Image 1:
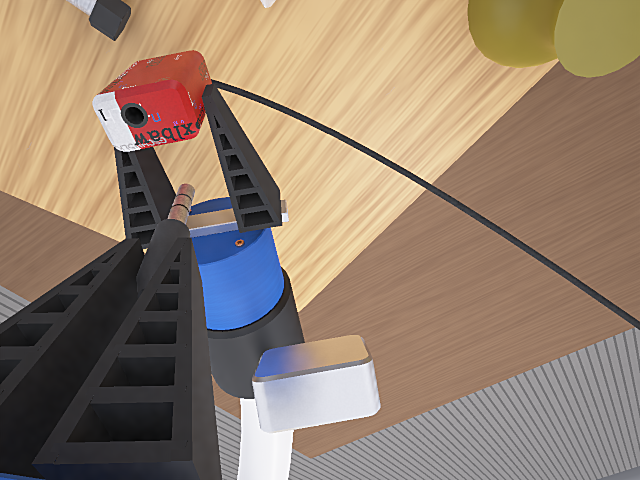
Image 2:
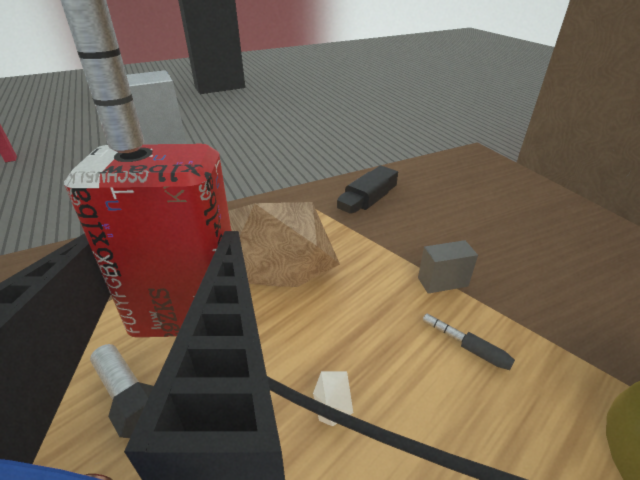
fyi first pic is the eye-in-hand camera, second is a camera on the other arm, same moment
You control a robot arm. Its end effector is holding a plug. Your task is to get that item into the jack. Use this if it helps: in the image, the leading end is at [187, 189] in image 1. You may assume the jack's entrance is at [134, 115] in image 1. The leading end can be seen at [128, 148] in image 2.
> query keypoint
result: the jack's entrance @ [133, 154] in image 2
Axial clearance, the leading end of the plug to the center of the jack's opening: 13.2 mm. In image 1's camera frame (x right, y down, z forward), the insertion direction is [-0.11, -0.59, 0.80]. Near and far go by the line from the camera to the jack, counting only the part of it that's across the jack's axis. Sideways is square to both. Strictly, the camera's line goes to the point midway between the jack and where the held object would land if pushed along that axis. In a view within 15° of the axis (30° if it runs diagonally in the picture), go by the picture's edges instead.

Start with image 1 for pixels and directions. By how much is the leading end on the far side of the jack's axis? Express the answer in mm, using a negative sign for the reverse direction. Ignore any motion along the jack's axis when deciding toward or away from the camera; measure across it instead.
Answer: 11.3
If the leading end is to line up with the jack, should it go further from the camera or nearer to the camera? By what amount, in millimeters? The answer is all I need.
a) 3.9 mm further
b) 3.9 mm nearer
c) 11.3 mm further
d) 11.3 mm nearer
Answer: d
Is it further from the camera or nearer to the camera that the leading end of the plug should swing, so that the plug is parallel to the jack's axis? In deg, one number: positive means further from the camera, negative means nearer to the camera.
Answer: 0
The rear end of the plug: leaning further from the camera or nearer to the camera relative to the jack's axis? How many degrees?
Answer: 0 deg
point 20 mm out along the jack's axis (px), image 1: [118, 135]
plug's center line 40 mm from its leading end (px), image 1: [167, 250]
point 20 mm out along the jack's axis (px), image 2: [110, 75]
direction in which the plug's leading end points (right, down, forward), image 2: [0.00, 0.81, 0.58]
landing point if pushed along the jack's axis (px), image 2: [145, 207]
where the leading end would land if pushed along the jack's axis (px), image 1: [192, 174]
